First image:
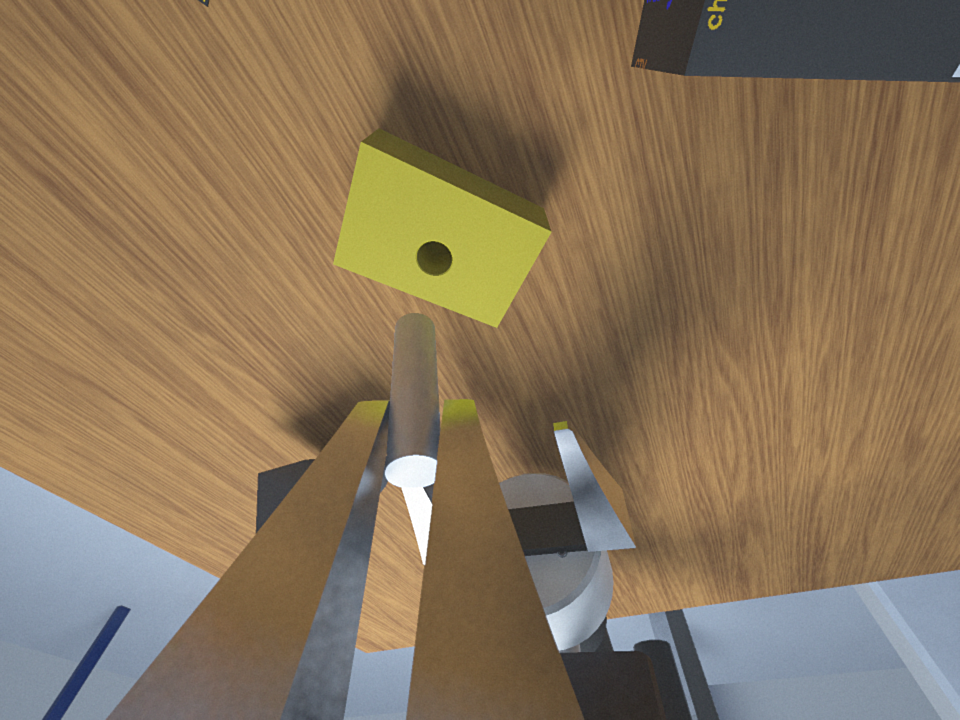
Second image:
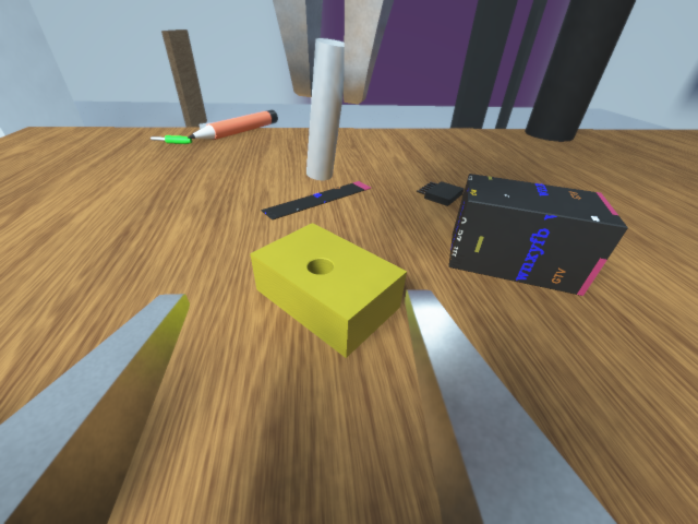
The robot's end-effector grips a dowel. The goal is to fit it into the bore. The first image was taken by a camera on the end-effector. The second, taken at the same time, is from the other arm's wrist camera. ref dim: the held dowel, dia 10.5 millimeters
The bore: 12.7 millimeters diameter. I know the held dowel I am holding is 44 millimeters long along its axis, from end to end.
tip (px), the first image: [415, 329]
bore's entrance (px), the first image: [434, 258]
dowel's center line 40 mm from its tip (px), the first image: [414, 455]
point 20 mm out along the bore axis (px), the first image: [427, 285]
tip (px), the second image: [319, 173]
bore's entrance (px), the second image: [320, 265]
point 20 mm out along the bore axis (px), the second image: [319, 230]
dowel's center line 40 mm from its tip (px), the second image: [331, 56]
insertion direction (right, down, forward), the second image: [-0.04, 0.80, 0.60]
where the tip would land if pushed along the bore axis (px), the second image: [321, 265]
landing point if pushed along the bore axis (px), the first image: [434, 256]
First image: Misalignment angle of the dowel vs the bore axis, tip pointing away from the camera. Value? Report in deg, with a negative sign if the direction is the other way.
0
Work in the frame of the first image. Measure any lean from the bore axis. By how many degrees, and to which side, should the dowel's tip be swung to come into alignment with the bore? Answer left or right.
8 degrees, right
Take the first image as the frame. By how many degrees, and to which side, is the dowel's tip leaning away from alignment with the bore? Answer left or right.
8 degrees, left
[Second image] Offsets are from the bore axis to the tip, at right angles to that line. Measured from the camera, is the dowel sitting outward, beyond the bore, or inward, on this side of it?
Outward
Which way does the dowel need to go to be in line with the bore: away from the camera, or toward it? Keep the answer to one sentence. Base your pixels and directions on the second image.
It needs to go toward the camera.
